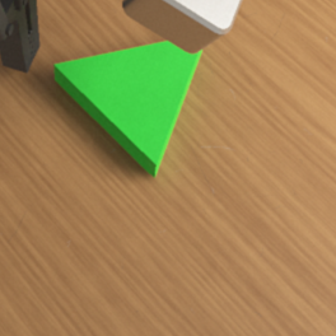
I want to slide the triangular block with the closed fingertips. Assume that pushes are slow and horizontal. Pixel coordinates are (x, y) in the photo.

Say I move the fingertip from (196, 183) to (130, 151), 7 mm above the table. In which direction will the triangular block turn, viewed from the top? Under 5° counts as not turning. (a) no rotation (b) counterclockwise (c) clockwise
c
